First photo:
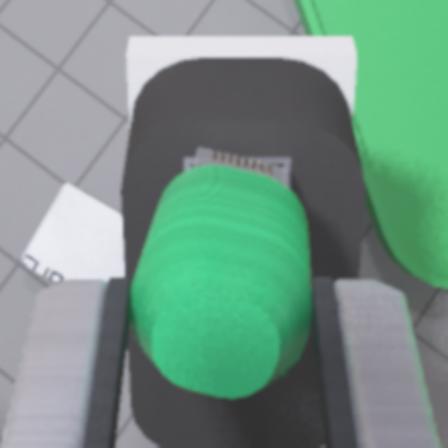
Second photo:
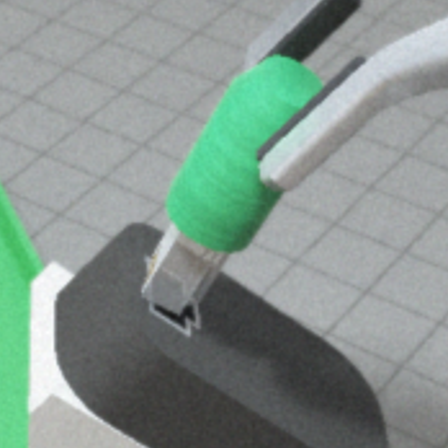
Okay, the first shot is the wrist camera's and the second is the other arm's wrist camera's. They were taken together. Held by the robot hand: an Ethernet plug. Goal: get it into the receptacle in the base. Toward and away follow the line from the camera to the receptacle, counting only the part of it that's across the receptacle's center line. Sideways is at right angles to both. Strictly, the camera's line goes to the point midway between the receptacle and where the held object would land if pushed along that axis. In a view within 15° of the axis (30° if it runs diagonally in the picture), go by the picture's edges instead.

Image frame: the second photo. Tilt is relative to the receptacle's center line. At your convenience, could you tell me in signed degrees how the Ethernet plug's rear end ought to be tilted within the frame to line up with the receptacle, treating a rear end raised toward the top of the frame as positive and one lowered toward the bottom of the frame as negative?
-12°
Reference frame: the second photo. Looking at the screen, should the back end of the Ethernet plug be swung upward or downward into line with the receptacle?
downward
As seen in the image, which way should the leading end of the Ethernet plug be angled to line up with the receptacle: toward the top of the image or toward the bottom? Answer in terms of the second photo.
top
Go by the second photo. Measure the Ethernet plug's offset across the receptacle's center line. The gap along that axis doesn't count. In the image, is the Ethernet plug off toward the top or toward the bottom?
Top
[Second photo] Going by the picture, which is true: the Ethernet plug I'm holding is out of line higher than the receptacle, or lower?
higher
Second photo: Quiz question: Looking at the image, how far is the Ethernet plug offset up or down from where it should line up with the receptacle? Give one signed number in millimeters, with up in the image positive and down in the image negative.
+1.6 mm
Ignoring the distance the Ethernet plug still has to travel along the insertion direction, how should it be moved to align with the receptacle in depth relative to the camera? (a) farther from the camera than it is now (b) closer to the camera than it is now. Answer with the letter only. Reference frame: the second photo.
a
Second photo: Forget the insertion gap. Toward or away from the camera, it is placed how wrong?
Too much toward the camera
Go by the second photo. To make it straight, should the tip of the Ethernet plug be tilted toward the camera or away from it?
The tip should be tilted 12° toward the camera.
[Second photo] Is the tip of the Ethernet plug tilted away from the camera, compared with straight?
Yes
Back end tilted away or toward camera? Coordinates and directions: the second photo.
toward
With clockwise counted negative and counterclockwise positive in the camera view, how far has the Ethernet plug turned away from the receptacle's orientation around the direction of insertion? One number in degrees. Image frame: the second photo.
-12°
